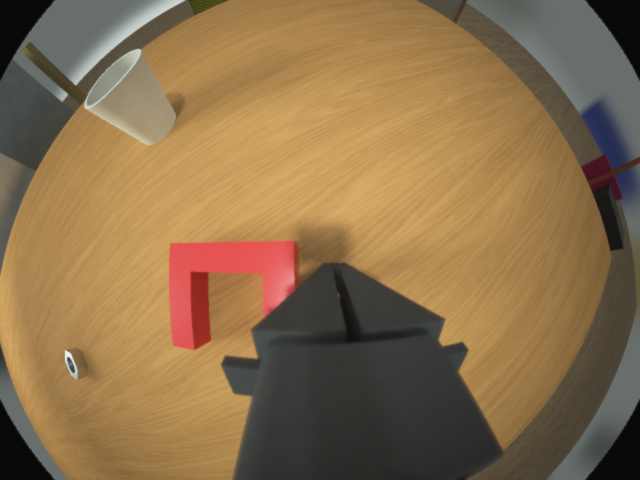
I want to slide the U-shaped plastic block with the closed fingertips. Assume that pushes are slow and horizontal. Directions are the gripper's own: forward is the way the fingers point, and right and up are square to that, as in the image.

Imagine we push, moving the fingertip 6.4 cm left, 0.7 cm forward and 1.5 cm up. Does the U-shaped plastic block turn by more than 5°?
Yes

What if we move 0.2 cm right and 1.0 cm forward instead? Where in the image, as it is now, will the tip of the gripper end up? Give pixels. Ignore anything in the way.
[336, 266]

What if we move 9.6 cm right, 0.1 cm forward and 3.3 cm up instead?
[458, 224]
